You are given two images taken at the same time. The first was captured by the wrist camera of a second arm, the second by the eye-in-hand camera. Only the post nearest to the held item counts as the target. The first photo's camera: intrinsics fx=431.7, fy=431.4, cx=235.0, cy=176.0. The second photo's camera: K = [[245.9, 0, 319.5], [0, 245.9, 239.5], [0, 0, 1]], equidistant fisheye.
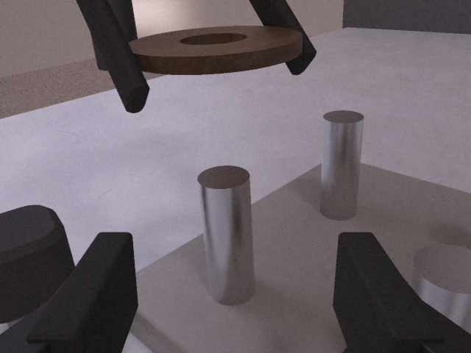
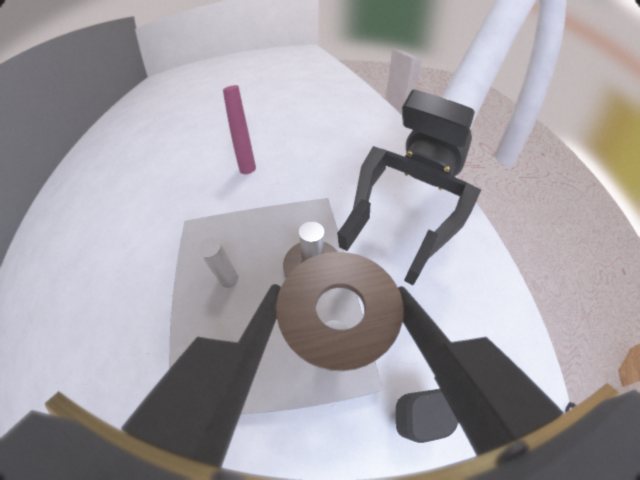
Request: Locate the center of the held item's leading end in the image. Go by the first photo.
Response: [214, 54]
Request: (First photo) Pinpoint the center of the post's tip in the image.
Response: [223, 176]
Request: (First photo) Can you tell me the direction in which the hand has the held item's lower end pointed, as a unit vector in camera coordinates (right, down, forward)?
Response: [0.06, 0.89, 0.45]
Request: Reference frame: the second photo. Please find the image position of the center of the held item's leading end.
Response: [340, 309]
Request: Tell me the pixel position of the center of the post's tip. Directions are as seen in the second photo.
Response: [334, 335]
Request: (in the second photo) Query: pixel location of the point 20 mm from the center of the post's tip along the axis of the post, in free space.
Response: [336, 325]
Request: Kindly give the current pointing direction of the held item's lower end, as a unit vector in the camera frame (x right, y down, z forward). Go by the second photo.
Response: [0.00, 0.60, 0.80]
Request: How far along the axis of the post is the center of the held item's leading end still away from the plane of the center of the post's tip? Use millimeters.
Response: 41.2 mm
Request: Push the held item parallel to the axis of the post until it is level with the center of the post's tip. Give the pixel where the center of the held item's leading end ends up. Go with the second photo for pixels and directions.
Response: [334, 334]
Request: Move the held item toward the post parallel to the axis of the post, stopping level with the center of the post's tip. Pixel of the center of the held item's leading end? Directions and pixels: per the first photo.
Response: [224, 177]
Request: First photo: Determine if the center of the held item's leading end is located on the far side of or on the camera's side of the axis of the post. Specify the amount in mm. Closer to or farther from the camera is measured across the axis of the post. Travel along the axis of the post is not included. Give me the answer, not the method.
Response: camera's side, 0.4 mm
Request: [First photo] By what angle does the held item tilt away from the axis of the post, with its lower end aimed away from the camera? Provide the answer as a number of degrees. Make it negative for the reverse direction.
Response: 0.0
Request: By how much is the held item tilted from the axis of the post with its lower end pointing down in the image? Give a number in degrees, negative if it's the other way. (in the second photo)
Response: 0.0
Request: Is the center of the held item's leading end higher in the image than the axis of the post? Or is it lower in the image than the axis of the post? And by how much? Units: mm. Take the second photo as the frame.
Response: higher, 0.5 mm
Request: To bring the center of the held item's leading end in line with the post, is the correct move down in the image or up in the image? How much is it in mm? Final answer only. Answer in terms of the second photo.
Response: down, 0.5 mm
